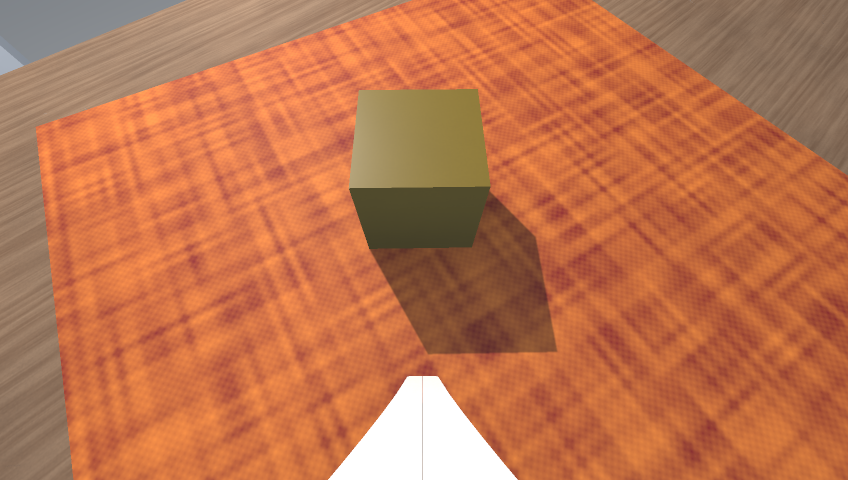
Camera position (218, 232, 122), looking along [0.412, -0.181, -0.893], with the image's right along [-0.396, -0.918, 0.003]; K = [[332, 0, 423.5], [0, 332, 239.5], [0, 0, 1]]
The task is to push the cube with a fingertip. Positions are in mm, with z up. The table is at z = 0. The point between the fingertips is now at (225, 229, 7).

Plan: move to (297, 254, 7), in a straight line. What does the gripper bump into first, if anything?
Nothing

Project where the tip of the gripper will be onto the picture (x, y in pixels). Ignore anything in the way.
(292, 225)

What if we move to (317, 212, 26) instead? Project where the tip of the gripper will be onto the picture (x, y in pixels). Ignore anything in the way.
(368, 125)
